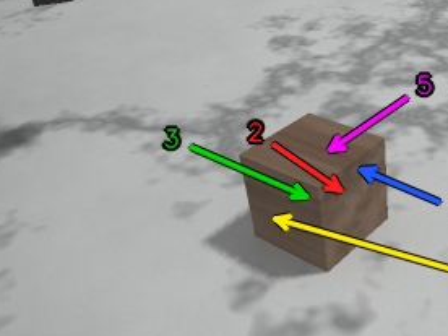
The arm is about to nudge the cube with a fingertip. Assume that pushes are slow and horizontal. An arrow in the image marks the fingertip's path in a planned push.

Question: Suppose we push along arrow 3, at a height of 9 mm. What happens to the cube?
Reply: It slides along with almost no turn.
